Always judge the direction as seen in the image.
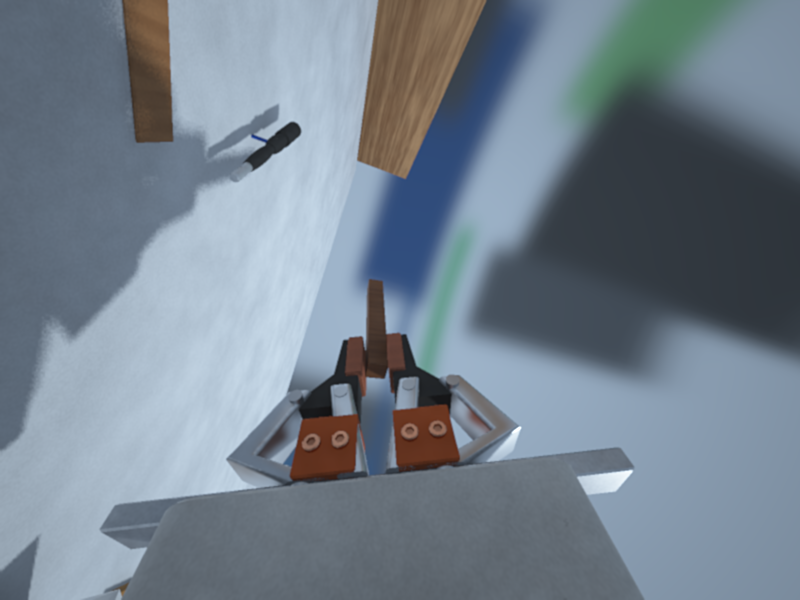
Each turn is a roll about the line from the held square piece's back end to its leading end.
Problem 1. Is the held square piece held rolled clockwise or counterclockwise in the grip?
Clockwise
